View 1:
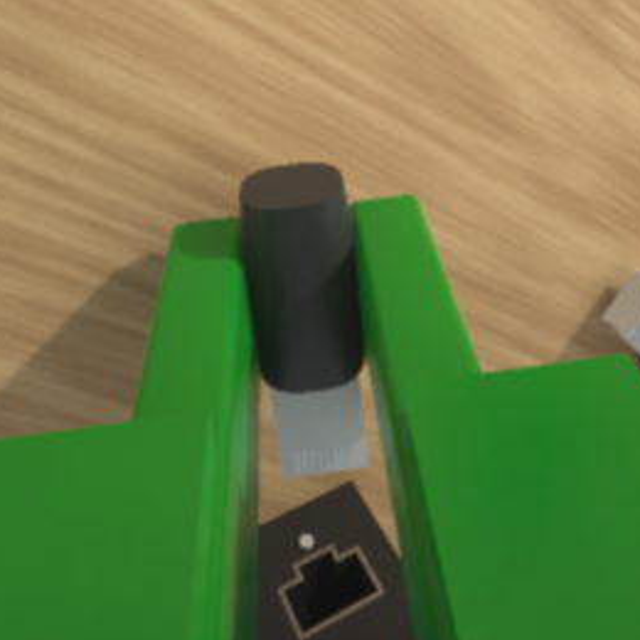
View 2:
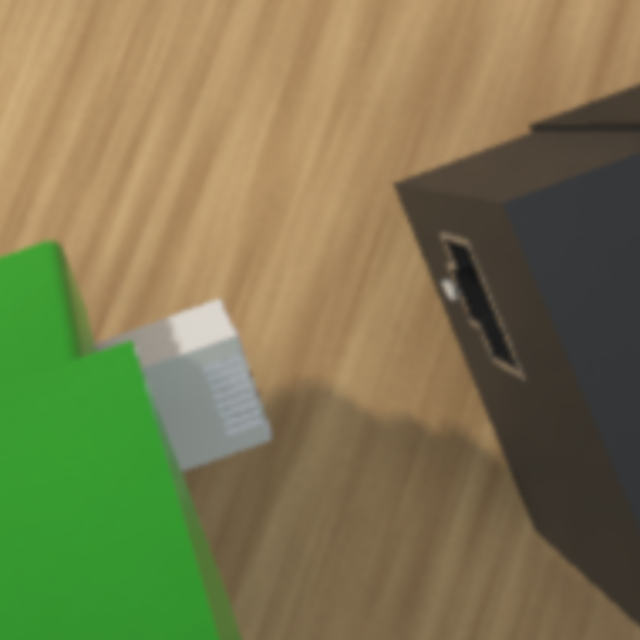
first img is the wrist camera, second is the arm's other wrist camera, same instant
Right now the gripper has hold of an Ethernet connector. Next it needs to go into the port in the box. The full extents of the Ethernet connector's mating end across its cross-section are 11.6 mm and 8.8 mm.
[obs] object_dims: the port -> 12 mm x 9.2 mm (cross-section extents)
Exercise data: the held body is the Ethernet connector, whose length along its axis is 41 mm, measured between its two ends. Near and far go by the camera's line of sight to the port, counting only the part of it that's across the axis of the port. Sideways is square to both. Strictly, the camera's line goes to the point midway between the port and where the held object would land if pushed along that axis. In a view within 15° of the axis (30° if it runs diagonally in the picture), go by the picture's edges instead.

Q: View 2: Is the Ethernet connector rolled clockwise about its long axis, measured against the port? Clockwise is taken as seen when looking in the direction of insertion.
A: yes

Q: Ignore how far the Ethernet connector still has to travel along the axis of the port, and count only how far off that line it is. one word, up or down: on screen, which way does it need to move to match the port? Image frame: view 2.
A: down

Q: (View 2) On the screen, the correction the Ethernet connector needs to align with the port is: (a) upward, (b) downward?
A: (b) downward
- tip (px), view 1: (324,454)
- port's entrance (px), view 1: (330,590)
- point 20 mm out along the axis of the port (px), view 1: (314,476)
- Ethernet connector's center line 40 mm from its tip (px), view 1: (292,190)
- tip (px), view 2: (247,367)
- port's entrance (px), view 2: (480,302)
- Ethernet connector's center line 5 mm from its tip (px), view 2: (197,385)
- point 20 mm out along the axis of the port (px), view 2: (282,375)
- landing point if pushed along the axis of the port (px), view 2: (473,284)
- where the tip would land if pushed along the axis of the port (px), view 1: (341,585)
